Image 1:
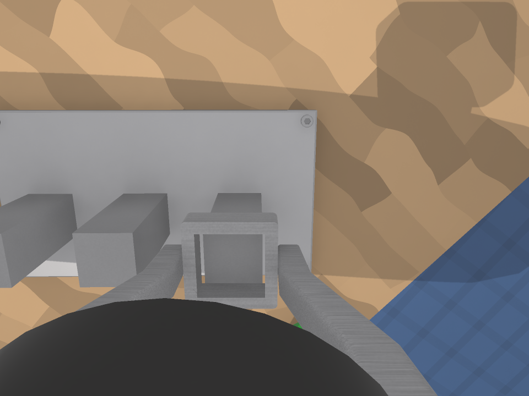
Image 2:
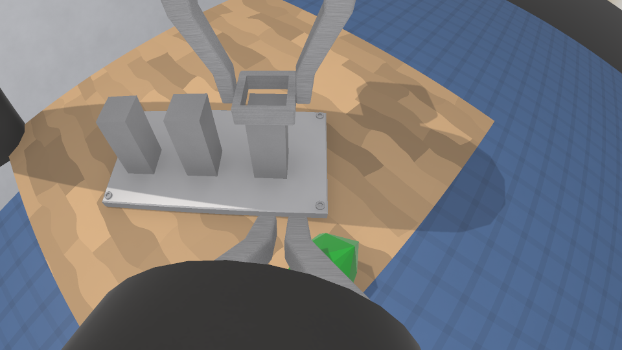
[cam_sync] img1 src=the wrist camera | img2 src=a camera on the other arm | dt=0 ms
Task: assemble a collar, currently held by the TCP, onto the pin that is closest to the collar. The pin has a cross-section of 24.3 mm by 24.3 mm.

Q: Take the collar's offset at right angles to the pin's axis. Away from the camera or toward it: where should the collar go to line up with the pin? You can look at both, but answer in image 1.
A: Away from it

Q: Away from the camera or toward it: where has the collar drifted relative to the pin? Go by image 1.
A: Toward it
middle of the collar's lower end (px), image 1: x=232, y=254
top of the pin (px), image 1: x=233, y=259
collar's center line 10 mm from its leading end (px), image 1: x=230, y=264
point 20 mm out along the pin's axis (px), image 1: x=230, y=283
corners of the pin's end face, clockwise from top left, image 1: x=202, y=232, x=262, y=232, x=262, y=285, x=205, y=286
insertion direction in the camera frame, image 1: [-0.02, -0.27, 0.96]
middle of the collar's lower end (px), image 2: x=266, y=103
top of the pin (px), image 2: x=266, y=107
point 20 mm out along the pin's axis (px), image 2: x=264, y=82
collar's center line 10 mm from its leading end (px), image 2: x=265, y=91
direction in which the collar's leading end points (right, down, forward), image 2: [-0.02, 0.55, 0.84]
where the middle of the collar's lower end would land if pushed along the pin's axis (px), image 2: x=266, y=104
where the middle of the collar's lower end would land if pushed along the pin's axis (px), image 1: x=232, y=253

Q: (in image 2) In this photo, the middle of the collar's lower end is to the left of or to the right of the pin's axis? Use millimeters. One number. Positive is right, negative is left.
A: 0.3
